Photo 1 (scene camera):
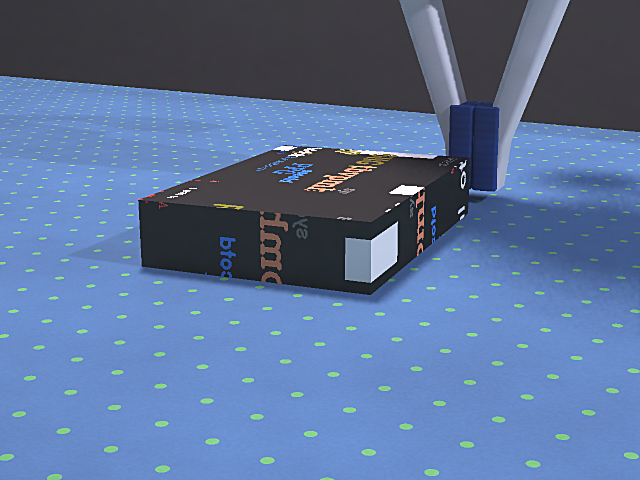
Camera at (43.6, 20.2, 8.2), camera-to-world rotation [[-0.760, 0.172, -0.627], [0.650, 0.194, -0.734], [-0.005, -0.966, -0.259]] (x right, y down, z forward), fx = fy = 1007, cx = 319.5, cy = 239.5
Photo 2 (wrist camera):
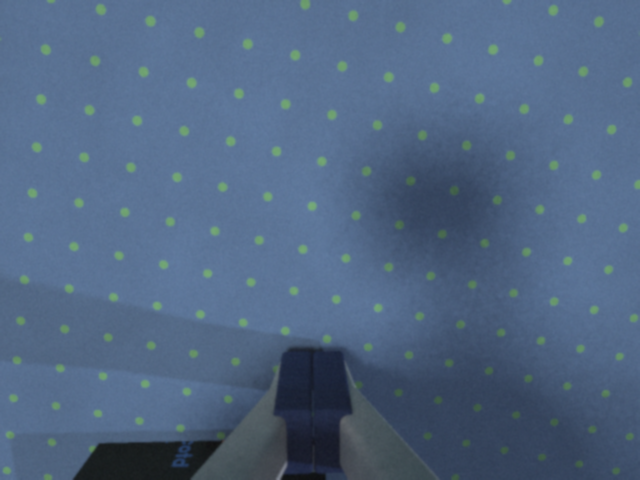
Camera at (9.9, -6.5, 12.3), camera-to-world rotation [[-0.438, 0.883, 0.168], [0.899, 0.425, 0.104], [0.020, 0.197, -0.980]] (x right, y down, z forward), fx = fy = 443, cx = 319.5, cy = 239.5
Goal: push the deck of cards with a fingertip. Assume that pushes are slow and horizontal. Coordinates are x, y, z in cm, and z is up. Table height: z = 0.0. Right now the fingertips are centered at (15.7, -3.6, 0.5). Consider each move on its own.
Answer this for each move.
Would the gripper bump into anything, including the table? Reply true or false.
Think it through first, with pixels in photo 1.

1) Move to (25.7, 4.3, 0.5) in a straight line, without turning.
Path of the gripper's tip: (476, 185) to (453, 292)
Height above the table: 0.5 cm to 0.5 cm
After 1.6 cm, a finger hits the deck of cards at (465, 157).
Answer: true

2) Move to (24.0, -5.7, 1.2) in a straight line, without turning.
Path of the gripper's tip: (476, 185) to (259, 190)
Height above the table: 0.5 cm to 1.2 cm
After 2.1 cm, a finger hits the deck of cards at (443, 155).
Answer: true
